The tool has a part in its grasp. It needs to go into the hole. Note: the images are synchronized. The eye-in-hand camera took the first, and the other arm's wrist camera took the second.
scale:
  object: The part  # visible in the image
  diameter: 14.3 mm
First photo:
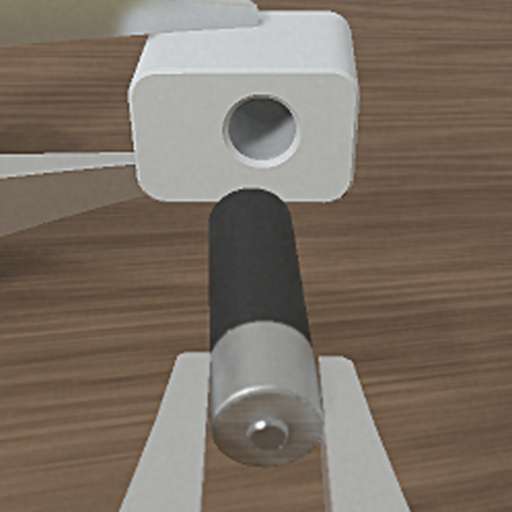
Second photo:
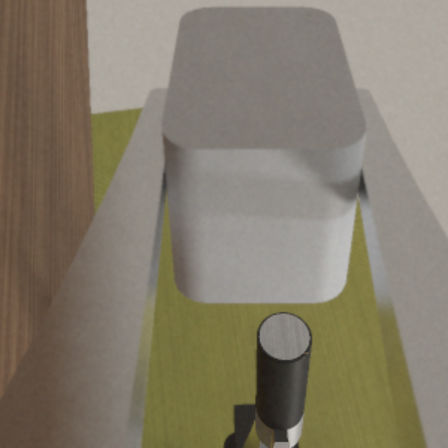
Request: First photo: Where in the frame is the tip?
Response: (250, 224)

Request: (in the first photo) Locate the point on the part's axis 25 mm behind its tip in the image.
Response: (257, 311)

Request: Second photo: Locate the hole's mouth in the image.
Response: (266, 196)

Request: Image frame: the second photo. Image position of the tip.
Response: (284, 336)

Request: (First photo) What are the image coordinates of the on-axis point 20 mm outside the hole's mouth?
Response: (258, 176)

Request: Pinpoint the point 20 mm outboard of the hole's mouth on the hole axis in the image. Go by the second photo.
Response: (264, 260)

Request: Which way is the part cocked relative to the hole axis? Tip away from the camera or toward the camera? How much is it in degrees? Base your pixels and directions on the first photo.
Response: 0.9° away

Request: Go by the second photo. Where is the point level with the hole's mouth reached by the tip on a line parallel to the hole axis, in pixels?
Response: (293, 197)

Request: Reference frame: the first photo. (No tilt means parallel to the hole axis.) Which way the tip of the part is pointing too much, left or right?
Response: It points too much to the left.

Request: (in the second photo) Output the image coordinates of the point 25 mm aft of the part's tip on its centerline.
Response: (281, 385)

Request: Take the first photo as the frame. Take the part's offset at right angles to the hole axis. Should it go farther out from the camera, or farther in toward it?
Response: Farther out from the camera, 5.7 mm.

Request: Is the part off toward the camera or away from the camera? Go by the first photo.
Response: toward the camera

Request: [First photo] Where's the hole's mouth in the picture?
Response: (261, 132)

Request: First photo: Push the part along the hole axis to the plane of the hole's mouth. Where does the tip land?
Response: (259, 106)
